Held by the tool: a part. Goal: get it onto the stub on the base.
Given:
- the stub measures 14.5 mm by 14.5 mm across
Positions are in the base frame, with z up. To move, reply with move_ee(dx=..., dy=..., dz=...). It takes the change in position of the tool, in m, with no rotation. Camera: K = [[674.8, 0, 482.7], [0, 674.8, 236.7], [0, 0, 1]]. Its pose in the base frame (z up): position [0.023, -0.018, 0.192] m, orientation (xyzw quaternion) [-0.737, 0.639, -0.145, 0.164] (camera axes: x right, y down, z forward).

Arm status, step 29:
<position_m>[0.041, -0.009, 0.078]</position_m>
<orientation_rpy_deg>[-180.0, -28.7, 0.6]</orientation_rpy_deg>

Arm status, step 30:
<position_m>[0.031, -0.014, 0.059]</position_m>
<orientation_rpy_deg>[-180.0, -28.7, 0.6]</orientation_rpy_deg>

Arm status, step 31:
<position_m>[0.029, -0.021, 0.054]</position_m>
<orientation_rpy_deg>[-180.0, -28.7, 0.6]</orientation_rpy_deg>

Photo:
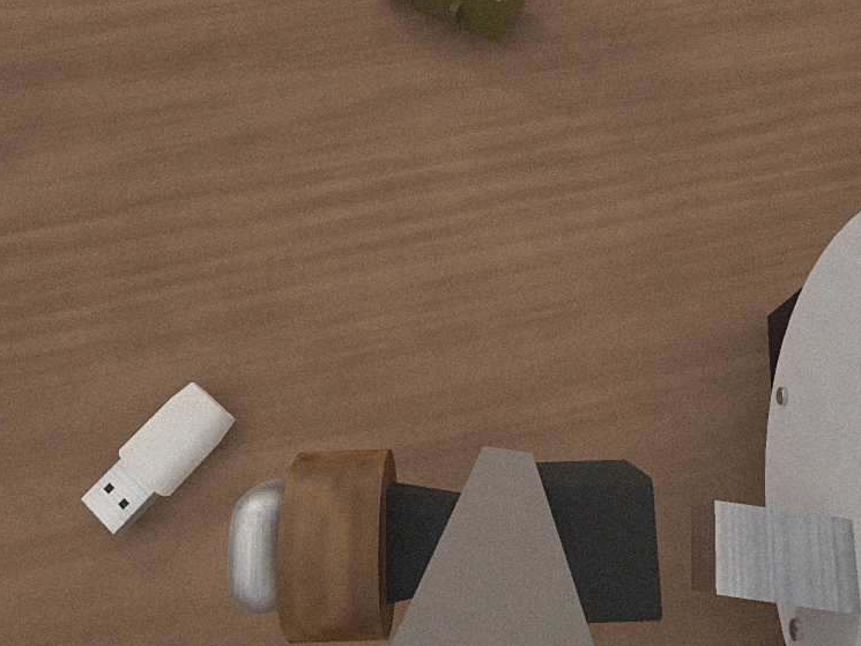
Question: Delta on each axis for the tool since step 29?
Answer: [-0.012, -0.012, -0.024]

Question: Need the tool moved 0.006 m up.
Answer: move_ee(dx=0.000, dy=0.000, dz=0.006)

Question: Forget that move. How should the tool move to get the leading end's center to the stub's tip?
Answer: move_ee(dx=-0.001, dy=-0.011, dz=0.000)
